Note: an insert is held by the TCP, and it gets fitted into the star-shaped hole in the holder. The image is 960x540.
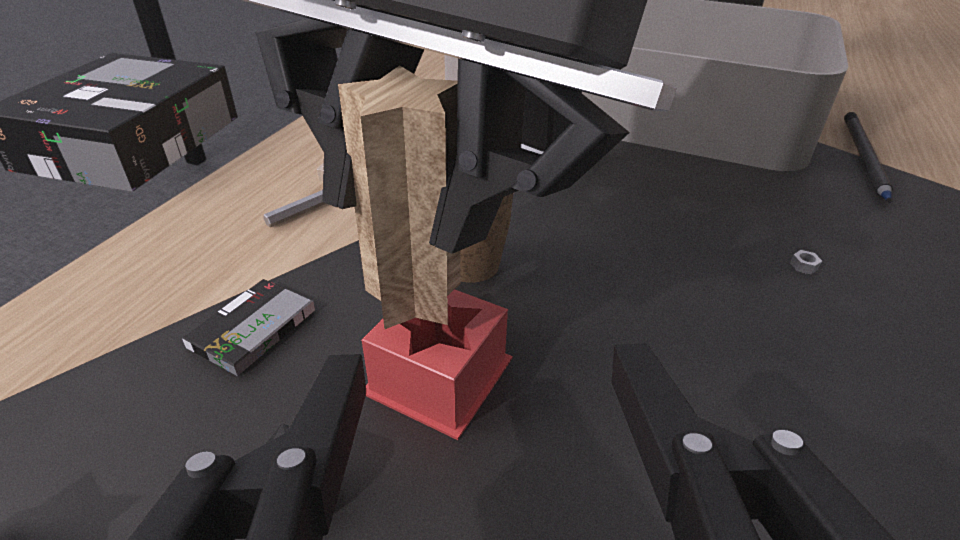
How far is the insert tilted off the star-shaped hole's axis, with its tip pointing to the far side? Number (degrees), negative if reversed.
2

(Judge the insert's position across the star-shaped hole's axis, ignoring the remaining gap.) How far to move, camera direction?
4 mm toward the camera.
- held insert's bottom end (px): (414, 297)
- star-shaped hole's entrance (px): (437, 323)
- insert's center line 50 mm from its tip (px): (405, 156)
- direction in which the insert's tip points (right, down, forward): [-0.03, 0.77, 0.64]
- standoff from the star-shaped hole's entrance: 8 mm
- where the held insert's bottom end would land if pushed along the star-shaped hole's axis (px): (415, 316)
